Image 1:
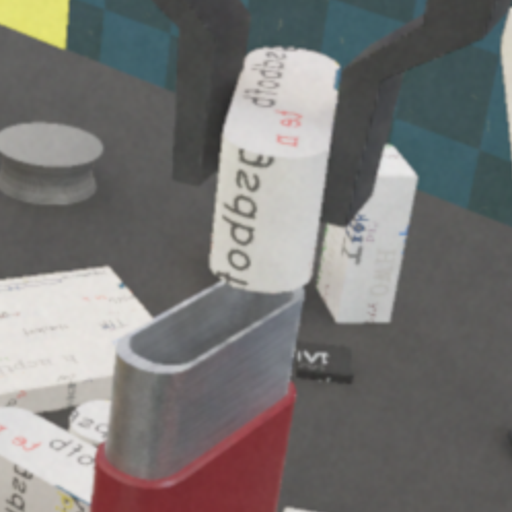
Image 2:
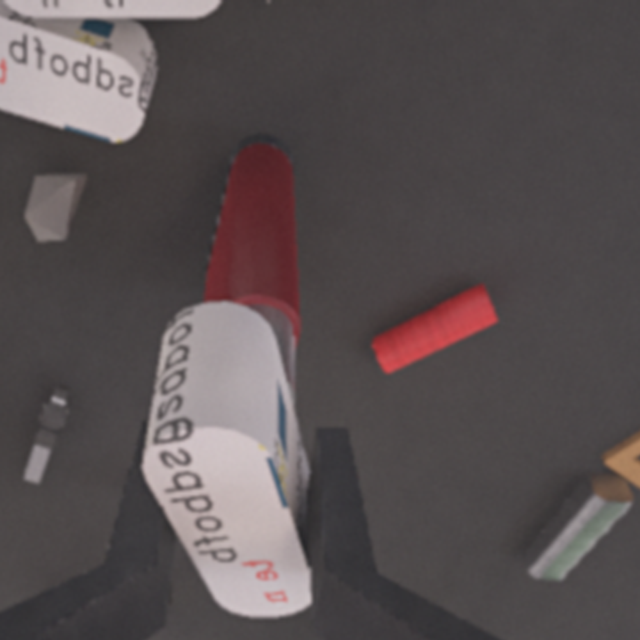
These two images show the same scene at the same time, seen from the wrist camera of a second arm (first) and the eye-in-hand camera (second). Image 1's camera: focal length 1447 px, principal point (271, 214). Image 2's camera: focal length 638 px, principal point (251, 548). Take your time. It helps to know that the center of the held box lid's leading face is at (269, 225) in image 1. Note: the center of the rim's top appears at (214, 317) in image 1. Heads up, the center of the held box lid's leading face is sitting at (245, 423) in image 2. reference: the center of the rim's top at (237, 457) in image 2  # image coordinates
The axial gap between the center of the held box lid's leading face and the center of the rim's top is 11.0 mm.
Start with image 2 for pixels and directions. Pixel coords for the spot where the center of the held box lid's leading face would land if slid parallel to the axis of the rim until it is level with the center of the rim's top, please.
(247, 384)
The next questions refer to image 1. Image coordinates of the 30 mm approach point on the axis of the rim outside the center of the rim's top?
(235, 166)
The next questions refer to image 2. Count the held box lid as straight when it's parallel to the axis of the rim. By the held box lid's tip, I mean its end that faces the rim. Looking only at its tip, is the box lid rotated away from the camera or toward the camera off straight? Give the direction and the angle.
Toward the camera, 2°
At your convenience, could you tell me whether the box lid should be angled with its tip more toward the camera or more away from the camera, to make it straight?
Away
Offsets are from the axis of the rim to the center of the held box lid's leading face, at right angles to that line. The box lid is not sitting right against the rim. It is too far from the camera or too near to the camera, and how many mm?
Too near to the camera, by 20.2 mm.
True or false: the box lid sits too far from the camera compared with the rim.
False
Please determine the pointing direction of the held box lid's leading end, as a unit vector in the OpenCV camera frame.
[0.03, -0.83, 0.56]
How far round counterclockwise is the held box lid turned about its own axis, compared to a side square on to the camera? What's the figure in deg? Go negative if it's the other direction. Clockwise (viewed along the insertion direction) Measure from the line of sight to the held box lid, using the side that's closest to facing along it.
16
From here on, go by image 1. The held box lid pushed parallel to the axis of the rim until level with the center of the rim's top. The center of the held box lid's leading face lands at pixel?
(262, 276)
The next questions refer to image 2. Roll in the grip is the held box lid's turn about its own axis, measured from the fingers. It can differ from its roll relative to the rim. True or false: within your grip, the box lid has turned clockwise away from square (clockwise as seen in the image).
False
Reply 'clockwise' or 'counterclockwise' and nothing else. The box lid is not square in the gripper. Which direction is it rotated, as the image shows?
counterclockwise
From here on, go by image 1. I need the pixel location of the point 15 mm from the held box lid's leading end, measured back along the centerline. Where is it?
(278, 154)
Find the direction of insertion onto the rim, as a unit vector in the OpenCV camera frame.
[-0.13, 0.90, 0.42]
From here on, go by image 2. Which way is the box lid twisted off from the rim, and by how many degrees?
Counterclockwise, 29°
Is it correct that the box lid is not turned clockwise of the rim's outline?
Yes
